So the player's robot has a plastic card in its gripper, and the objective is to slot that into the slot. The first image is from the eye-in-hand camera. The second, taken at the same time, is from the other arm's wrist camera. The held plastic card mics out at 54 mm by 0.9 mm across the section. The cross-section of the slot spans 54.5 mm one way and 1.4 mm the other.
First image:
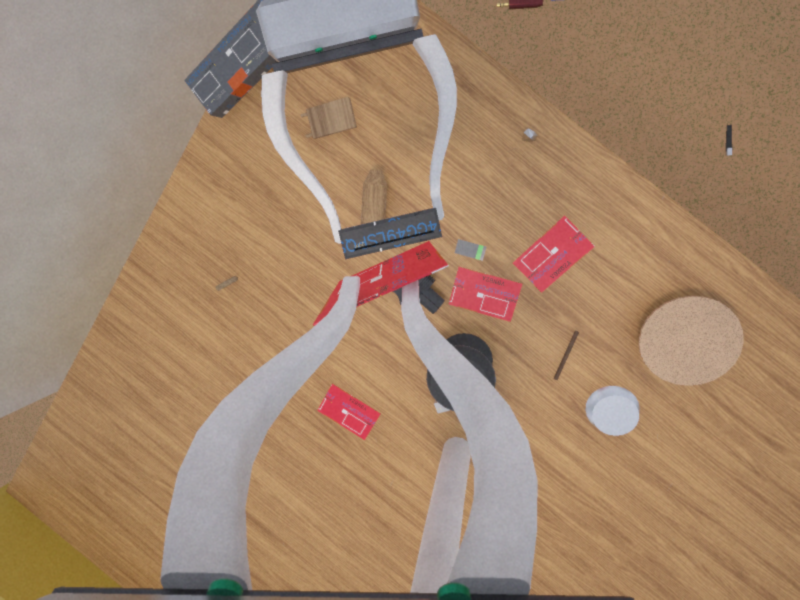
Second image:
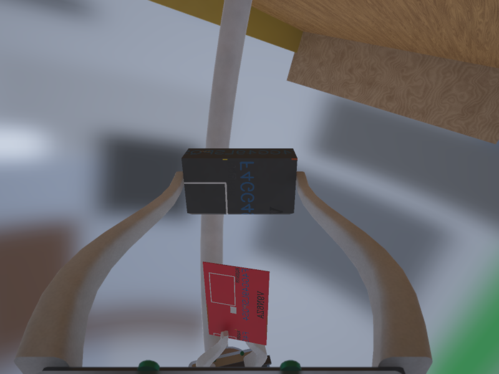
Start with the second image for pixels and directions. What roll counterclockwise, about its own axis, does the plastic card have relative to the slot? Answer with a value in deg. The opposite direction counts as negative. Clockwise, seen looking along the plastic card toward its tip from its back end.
11
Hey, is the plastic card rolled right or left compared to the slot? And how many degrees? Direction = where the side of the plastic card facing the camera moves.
left, 11 degrees
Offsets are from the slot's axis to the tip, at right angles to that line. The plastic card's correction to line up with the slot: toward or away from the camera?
Toward
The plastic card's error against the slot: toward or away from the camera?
Away
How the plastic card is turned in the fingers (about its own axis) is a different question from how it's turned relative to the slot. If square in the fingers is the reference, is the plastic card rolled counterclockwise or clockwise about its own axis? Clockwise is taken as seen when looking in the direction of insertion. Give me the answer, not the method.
counterclockwise
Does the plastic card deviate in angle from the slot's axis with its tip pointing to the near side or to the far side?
near side
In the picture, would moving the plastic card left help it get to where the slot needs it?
No
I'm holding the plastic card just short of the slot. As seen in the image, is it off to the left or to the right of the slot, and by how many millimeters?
To the left, 7 mm
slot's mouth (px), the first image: (393, 240)
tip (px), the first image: (384, 261)
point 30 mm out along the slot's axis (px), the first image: (394, 243)
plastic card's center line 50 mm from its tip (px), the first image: (382, 277)
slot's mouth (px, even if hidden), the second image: (243, 205)
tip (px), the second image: (235, 266)
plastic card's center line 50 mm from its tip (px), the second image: (236, 311)
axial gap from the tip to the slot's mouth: 58 mm
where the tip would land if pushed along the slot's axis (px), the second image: (233, 200)
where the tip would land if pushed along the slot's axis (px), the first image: (385, 252)
